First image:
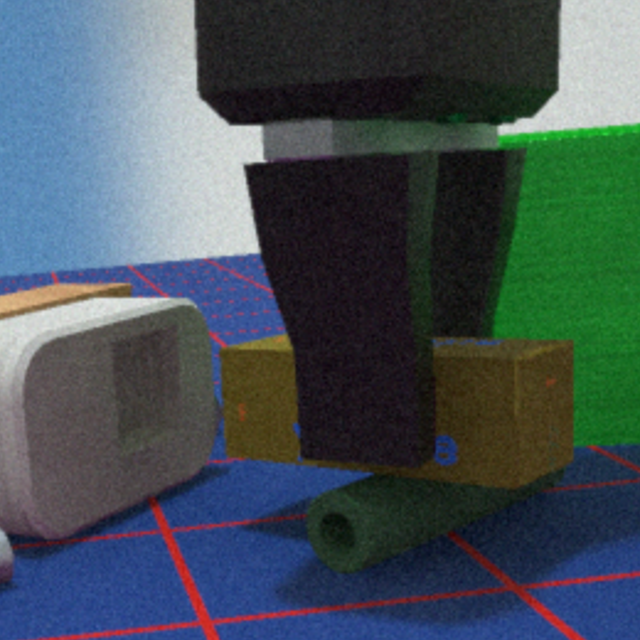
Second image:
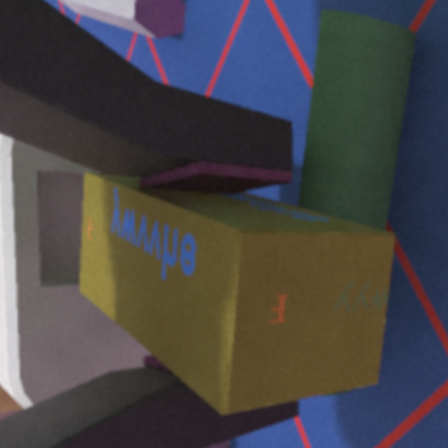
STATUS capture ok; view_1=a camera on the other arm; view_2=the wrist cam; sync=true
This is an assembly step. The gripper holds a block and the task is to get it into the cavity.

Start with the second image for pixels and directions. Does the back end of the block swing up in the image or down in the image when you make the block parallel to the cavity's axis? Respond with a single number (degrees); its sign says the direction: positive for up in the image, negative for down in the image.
7
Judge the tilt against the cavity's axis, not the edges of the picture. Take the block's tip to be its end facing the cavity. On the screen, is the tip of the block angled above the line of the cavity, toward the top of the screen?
Yes
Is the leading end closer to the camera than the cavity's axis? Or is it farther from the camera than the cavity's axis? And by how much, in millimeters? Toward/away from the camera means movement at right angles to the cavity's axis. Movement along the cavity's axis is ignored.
closer, 0.2 mm
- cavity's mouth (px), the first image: x=149, y=389
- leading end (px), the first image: x=254, y=393
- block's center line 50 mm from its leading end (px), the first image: x=470, y=407
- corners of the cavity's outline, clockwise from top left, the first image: x=111, y=343, x=176, y=324, x=184, y=431, x=120, y=457
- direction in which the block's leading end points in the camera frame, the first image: [-0.72, -0.09, 0.68]
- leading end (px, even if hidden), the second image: x=148, y=233
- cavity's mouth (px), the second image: x=107, y=228
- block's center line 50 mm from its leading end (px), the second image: x=265, y=291
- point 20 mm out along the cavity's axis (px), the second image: x=137, y=232
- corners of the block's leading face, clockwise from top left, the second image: x=86, y=174, x=209, y=184, x=201, y=284, x=81, y=288
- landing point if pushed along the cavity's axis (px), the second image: x=105, y=228
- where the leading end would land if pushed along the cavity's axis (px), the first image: x=149, y=388
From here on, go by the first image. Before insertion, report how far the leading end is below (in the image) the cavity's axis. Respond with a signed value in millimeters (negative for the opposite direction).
-0.3
